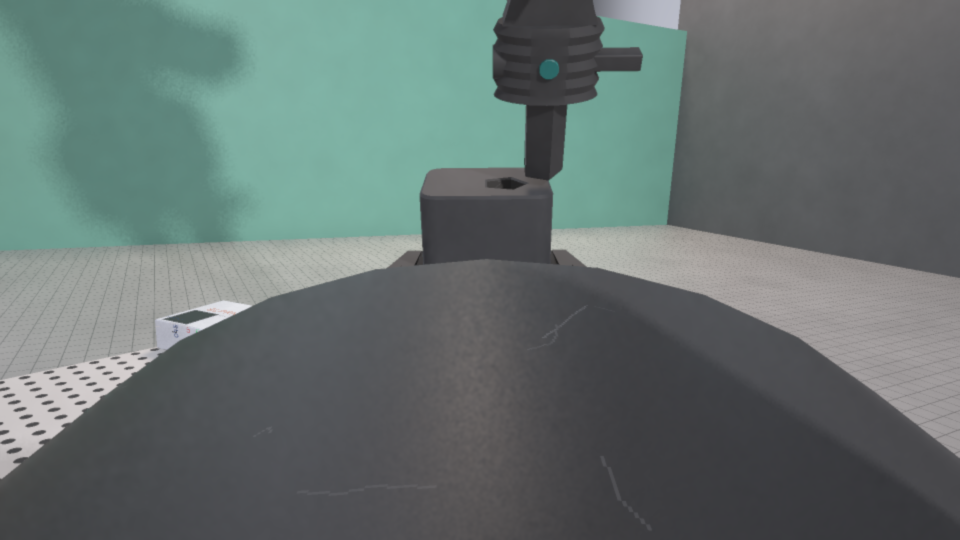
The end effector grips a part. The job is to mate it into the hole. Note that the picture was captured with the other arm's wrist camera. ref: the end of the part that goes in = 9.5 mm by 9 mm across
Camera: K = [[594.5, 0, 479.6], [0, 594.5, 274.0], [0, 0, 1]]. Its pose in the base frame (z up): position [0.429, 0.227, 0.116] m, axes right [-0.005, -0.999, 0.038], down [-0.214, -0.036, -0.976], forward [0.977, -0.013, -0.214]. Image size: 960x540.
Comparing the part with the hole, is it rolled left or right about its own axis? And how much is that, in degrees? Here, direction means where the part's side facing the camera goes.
1 degree left
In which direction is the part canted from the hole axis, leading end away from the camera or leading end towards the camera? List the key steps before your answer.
If it were straight, the part would be seen about 75° from end-on
It's seen about 59° from end-on
Its rear end leans 75 - 59 = 16° towards the camera, so its leading end points away from the camera
Answer: away
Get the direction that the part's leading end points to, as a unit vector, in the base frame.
[0.47, -0.06, -0.88]
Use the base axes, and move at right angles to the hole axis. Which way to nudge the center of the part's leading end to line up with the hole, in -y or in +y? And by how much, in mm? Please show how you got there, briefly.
Move right ≈ -8.7 mm, along [-0.08, -1.00, 0.03]
Move away from the camera ≈ -0.5 mm, along [0.97, -0.07, 0.22]
y: -8.7 × -1.0 + -0.5 × -0.07 = 8.7 mm
Answer: 8.7 mm +y
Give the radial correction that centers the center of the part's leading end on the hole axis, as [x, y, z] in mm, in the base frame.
[0.2, 8.7, -0.4]
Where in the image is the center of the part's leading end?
(541, 170)
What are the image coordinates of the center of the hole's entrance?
(504, 183)
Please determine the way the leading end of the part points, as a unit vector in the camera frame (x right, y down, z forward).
[0.02, 0.76, 0.65]
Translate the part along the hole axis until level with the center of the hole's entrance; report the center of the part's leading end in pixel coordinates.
(541, 182)
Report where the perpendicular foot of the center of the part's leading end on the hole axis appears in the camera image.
(504, 170)
